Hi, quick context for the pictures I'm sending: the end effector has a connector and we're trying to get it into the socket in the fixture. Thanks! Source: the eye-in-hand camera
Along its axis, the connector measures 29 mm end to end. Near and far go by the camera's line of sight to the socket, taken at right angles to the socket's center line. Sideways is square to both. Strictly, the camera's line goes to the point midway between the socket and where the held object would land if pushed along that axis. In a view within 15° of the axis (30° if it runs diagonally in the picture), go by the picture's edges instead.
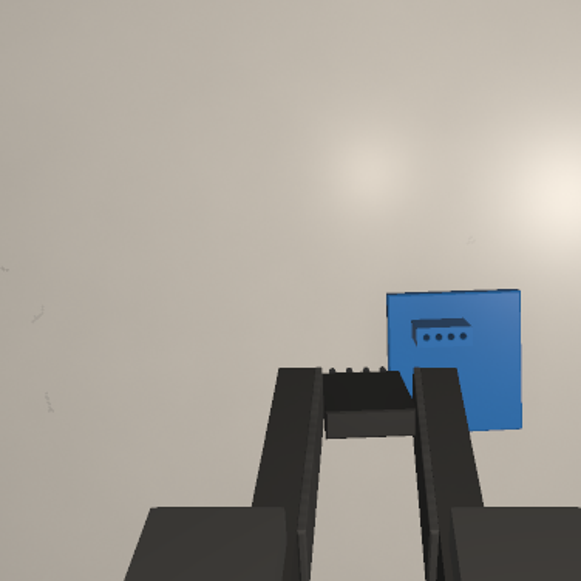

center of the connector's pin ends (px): (357, 370)
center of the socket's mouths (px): (444, 337)
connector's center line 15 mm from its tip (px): (363, 395)
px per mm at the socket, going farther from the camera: 3.5
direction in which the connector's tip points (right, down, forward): [-0.09, -0.03, 1.00]
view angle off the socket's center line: 18°
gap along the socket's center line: 45 mm
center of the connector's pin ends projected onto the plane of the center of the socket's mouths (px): (349, 321)
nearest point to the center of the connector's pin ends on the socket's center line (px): (485, 391)

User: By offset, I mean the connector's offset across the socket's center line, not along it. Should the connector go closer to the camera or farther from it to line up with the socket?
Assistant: Farther

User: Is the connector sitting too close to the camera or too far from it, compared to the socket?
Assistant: Too close

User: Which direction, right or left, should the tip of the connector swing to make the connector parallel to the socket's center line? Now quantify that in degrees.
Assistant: 1° right
